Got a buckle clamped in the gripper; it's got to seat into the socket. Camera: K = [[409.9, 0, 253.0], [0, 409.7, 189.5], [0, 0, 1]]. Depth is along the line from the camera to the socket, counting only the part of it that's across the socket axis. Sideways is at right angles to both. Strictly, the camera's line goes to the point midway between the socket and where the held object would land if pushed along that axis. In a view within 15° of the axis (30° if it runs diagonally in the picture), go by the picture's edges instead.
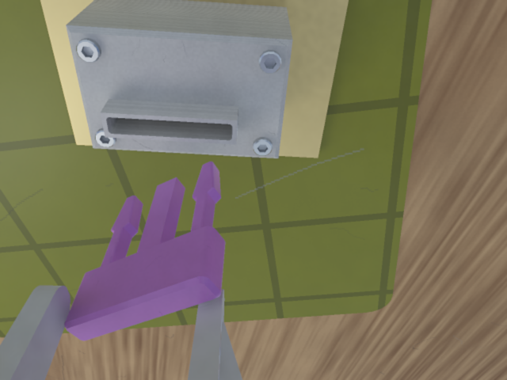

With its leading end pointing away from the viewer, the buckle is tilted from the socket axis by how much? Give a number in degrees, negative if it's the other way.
0

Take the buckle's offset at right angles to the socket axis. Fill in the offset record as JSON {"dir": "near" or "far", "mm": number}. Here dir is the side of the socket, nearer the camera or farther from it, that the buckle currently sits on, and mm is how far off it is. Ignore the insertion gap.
{"dir": "far", "mm": 15.9}

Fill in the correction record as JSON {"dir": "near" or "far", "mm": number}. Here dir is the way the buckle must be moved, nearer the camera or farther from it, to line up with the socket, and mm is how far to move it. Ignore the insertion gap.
{"dir": "near", "mm": 15.9}

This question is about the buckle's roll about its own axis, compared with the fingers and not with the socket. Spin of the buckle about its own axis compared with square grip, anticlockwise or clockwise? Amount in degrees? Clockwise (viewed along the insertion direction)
Anticlockwise, 29 degrees

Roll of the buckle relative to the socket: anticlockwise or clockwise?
Anticlockwise

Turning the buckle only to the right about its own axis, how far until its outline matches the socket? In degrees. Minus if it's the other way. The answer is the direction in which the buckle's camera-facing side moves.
31
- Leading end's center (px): (171, 185)
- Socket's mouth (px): (170, 129)
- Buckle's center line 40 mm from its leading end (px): (141, 299)
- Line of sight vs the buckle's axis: 40 degrees
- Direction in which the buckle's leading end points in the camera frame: [0.01, -0.63, 0.78]

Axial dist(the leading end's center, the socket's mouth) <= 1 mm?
No
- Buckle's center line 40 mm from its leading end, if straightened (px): (141, 299)
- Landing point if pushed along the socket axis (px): (174, 176)
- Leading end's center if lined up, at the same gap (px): (167, 137)
